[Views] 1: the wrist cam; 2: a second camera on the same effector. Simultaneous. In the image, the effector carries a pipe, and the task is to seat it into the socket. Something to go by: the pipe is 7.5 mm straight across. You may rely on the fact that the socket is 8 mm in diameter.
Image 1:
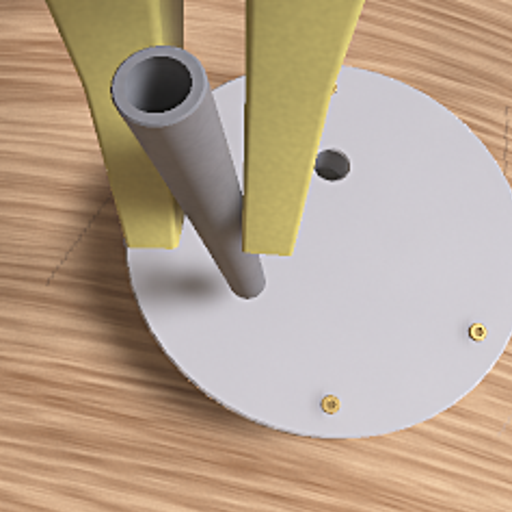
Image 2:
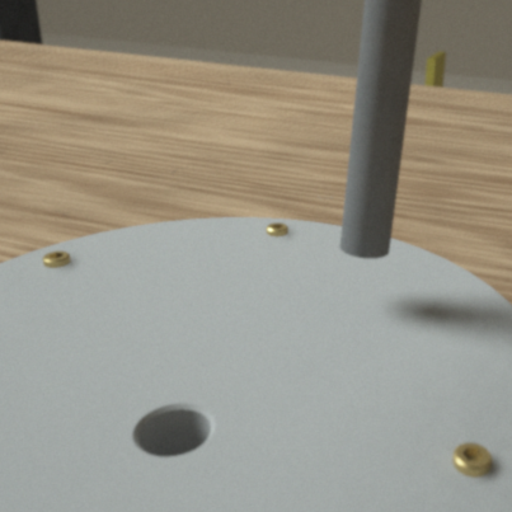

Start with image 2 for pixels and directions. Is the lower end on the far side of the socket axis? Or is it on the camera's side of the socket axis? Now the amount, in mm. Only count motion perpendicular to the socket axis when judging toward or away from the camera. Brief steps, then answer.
Image 2: lower end at (364, 248), socket at (174, 428)
Image 1: lower end at (247, 281), socket at (330, 164)
Let g be the gap along the axis, d the offset away from image 2's camera, and s the offset to the right in image 2
s ≈ 24.3 mm
In image 2 it looks 21.2 mm out along the axis: 0.78 g + 0.62 d - 0.12 s = 21.2
In image 1 it looks -28.7 mm out along the axis: 0.39 g - 0.83 d - 0.4 s = -28.7
Solving: g = 9.3 mm, d = 27.2 mm
So: far side, 27.2 mm
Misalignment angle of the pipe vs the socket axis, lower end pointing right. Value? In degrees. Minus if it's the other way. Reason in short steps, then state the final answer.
Lower end at (364, 248)
30 mm back along its center line: (388, 43)
If it were straight, that would be at (374, 43)
The difference has a component of 14.8 px right
At about 7.39 px/mm, that's 14.8 / 7.39 = 2.0 mm
Its upper end leans asin(2.0 / 30) = 4° that way, so its lower end points left
So: -4
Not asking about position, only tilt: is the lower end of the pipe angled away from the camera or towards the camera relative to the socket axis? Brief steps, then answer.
If it were straight, the pipe would be seen about 65° from end-on
It's seen about 68° from end-on
Its upper end leans 68 - 65 = 3° away from the camera, so its lower end points towards the camera
So: towards
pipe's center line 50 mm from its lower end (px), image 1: (223, 226)
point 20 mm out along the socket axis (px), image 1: (340, 129)
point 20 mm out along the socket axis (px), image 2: (161, 269)
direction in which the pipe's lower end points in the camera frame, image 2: [-0.11, 0.94, 0.33]
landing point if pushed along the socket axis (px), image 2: (361, 303)
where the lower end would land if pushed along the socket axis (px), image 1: (247, 290)
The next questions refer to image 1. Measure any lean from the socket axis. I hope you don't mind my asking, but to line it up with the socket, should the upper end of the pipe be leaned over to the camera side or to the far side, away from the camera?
Far side
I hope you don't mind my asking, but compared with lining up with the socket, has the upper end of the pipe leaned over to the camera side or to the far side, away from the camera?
Camera side
